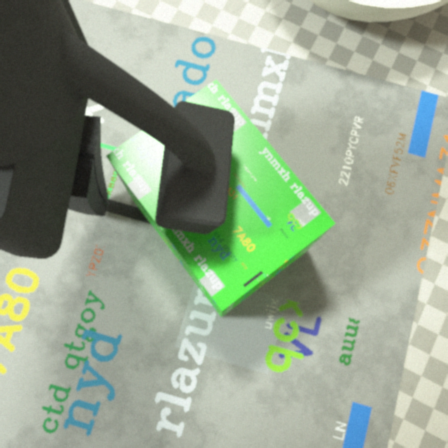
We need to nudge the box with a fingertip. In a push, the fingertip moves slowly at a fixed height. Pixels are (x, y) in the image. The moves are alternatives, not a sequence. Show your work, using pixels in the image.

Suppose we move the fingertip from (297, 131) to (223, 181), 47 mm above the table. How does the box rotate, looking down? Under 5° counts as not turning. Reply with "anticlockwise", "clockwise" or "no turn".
Center of mass: (219, 208)
Looking along the push, its line passes 9 mm right of the center of mass.
Pushing on the right turns it counterclockwise.
Answer: anticlockwise

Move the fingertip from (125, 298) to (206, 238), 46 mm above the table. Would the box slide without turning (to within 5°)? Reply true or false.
Center of mass: (219, 208)
Looking along the push, its line passes 11 mm right of the center of mass.
Pushing on the right turns it counterclockwise.
Answer: false

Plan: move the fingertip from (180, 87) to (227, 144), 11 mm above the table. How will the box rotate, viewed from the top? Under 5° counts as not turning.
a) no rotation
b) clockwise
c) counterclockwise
Center of mass: (219, 208)
Looking along the push, its line passes 34 mm left of the center of mass.
Pushing on the left turns it clockwise.
Answer: b
